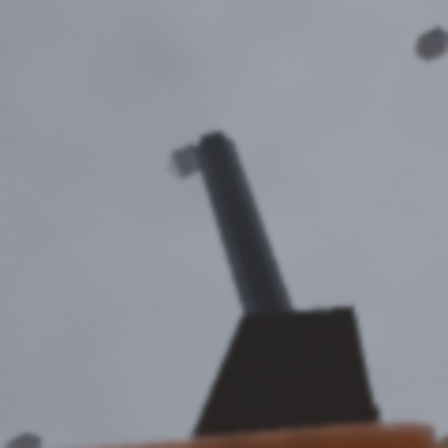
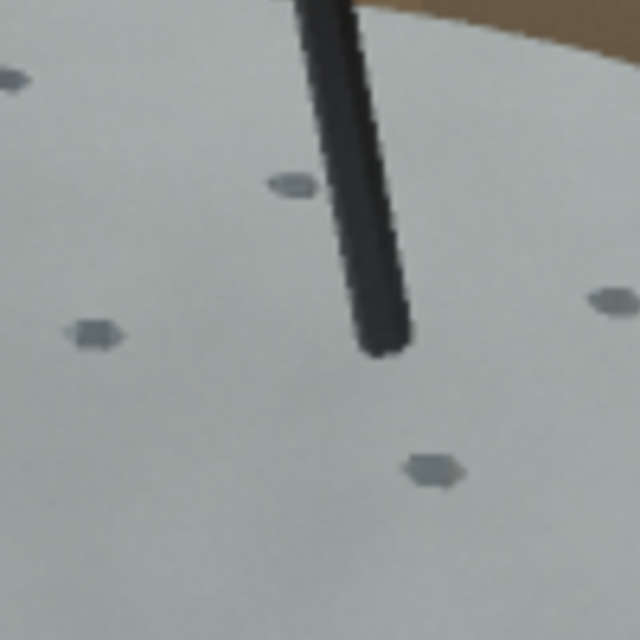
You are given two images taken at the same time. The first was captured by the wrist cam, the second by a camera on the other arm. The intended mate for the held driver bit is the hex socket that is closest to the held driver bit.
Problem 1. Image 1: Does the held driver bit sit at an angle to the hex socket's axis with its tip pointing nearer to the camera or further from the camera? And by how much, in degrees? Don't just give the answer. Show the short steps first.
If it were straight, the held driver bit would be seen about 43° from end-on
It's seen about 28° from end-on
Its tail end leans 43 - 28 = 15° nearer to the camera, so its tip points further from the camera
So: Further, 15 degrees
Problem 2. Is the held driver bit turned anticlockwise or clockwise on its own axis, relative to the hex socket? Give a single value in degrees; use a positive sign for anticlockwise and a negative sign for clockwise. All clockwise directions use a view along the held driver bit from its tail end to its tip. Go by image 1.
-6
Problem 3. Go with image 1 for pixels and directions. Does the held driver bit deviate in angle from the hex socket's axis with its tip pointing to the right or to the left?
Right
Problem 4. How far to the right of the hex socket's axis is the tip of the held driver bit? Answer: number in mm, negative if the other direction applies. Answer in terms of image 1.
3.0
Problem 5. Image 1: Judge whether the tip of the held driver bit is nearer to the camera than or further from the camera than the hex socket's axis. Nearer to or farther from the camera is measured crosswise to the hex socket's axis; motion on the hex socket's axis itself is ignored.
Nearer
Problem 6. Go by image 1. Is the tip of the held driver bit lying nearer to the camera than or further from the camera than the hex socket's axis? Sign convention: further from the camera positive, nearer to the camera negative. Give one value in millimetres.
-5.9
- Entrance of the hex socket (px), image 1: [187, 161]
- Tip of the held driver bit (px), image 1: [214, 146]
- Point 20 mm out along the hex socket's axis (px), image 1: [250, 299]
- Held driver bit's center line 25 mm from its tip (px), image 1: [259, 284]
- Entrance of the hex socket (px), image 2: [433, 470]
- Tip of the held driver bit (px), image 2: [386, 346]
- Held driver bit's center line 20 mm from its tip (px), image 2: [337, 76]
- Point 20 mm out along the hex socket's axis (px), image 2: [471, 212]
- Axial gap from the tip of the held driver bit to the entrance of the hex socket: 6.2 mm
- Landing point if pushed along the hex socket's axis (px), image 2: [376, 422]
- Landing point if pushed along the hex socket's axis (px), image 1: [195, 108]
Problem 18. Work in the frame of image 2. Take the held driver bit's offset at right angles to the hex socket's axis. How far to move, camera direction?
5.1 mm toward the camera.
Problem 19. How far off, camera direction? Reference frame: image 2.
5.1 mm too far from the camera.
